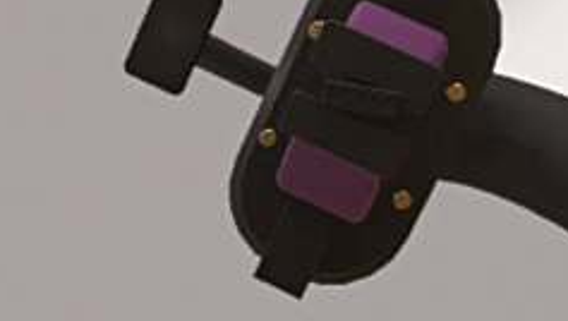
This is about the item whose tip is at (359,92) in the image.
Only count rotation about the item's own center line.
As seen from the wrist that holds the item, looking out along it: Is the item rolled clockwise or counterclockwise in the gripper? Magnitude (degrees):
13.9 degrees clockwise

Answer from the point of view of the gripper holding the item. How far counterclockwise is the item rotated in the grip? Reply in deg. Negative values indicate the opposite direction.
-13.9

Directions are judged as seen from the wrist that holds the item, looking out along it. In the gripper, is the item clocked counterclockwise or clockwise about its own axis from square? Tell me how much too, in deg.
13.9 degrees clockwise
